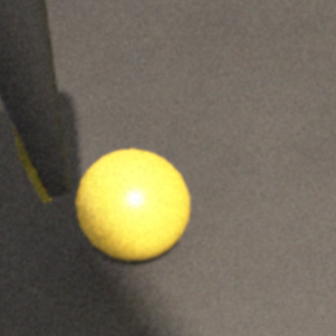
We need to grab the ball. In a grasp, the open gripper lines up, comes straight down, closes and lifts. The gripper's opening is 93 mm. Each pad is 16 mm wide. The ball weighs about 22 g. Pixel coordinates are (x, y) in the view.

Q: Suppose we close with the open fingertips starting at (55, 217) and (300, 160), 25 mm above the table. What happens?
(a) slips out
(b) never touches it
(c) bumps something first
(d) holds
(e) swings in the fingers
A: d
